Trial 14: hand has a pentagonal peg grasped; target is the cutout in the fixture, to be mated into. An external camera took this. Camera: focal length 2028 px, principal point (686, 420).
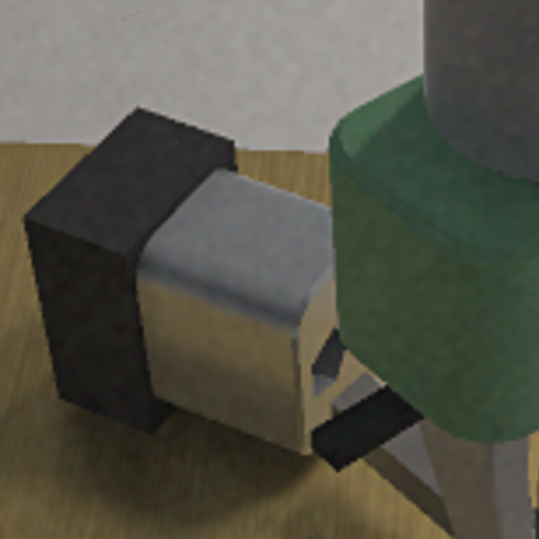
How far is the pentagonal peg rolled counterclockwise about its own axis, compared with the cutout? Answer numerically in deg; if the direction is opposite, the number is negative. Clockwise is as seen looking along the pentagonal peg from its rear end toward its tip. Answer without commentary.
0
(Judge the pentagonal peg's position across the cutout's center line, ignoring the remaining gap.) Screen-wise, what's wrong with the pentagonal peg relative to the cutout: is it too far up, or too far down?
It's too far down on the screen.
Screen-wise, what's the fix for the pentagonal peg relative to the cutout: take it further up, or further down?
Take it further up on the screen.
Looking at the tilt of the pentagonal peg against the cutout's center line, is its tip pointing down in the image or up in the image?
up
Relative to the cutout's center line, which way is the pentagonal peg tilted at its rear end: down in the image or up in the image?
down
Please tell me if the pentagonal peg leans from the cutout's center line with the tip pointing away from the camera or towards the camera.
away
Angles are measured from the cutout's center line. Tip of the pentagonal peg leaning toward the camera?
No
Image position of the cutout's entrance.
(329, 361)
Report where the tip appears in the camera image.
(356, 402)
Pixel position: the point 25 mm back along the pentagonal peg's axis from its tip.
(419, 456)
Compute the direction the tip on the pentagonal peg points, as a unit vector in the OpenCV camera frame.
[-0.71, -0.55, 0.44]
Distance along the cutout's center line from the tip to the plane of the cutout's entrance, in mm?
11.2 mm
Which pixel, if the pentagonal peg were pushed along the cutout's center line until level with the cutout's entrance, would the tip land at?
(319, 388)
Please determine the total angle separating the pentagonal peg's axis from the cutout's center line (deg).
21°
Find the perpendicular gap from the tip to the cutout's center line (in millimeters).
7.5 mm
